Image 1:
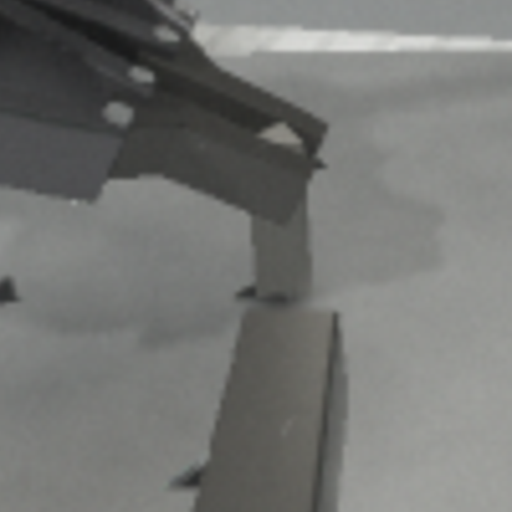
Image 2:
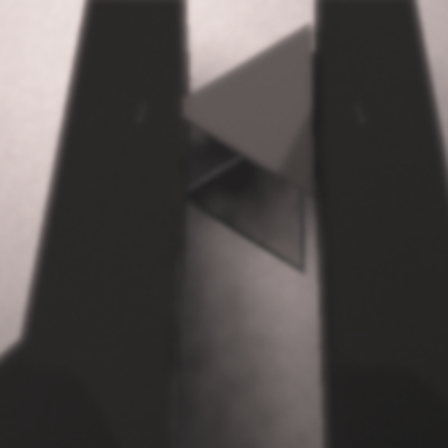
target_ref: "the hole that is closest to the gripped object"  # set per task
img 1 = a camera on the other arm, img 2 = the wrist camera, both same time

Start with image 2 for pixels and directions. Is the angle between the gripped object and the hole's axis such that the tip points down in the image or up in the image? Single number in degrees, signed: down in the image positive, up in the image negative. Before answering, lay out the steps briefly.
Tip at (275, 130)
30 mm back along its center line: (264, 108)
If it were straight, that would be at (282, 108)
The difference has a component of 0.1 px up in the image
At about 15.09 px/mm, that's 0.1 / 15.09 = 0.0 mm
Its tail end leans asin(0.0 / 30) = 0° that way
Final answer: 0

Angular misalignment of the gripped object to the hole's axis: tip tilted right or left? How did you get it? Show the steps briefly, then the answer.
Tip at (275, 130)
30 mm back along its center line: (264, 108)
If it were straight, that would be at (282, 108)
The difference has a component of 17.2 px left
At about 14.41 px/mm, that's 17.2 / 14.41 = 1.2 mm
Its tail end leans asin(1.2 / 30) = 2° that way, so its tip points right
Final answer: Right

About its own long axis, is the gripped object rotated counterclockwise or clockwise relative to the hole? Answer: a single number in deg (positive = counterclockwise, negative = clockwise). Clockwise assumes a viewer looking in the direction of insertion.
0

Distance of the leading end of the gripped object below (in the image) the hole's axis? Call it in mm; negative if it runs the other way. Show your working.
Tip at (275, 130), hole at (261, 194)
Gap along the axis ≈ 1.3 mm
Pushed straight in, it lands at (275, 131)
Its miss has a component of 63.3 px up in the image
Scale that way ≈ 12.15 px/mm
Offset = 63.3 / 12.15 = 5.2 mm
Final answer: -5.2
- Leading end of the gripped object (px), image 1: (288, 287)
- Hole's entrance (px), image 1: (263, 289)
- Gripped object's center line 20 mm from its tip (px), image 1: (280, 194)
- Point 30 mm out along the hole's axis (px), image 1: (250, 152)
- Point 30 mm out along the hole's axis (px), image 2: (263, 188)
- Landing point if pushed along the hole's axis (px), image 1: (288, 292)

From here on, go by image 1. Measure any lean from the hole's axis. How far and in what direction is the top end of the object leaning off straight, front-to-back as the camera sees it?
2° away from the camera

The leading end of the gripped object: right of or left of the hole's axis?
Right

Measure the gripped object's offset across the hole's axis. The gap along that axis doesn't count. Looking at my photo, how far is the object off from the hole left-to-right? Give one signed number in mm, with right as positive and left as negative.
+4.8 mm
